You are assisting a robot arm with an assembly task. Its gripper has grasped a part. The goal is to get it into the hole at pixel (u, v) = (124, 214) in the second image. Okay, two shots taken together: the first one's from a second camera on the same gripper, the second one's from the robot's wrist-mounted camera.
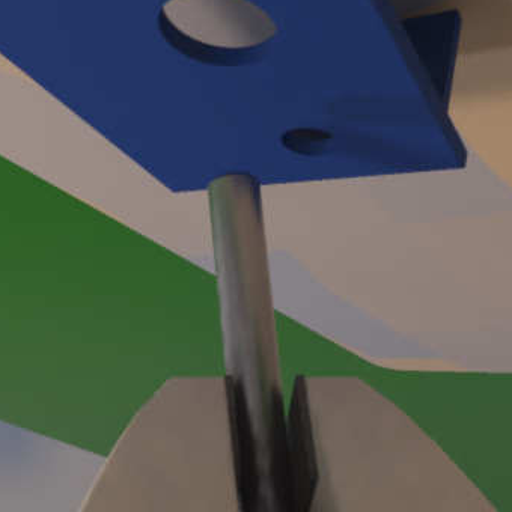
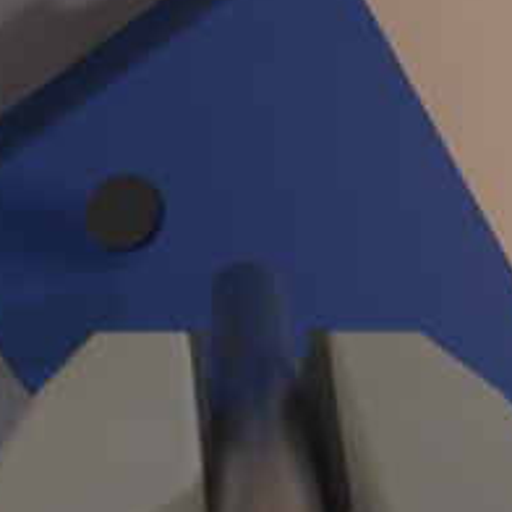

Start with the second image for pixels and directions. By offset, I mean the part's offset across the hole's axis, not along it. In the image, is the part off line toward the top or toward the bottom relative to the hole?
Toward the bottom
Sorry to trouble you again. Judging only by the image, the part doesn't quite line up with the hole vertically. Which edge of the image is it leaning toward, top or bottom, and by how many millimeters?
Bottom, 6.6 mm
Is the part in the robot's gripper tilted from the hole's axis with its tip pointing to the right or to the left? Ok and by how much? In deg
16.1 degrees right
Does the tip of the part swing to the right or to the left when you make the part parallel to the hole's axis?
Left
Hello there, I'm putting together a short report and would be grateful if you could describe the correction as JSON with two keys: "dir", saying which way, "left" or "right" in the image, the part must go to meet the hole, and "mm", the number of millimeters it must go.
{"dir": "left", "mm": 11.1}
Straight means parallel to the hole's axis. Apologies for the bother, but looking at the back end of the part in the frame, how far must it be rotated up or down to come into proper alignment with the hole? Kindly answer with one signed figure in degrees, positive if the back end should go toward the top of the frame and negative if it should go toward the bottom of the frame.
-1.6°
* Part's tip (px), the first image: [232, 179]
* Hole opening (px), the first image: [309, 142]
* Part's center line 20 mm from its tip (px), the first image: [246, 307]
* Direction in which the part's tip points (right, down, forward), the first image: [-0.09, -0.99, 0.12]
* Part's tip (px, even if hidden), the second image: [246, 294]
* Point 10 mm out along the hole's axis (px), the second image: [145, 237]
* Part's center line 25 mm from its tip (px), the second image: [252, 368]
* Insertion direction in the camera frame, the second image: [-0.19, -0.35, 0.92]
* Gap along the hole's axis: 11.5 mm
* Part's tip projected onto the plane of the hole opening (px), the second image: [216, 265]
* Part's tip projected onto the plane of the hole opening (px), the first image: [246, 109]
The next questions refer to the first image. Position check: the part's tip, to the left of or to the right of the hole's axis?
Left
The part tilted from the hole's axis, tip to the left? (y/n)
Yes
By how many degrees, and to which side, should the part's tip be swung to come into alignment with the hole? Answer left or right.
16.0 degrees, right
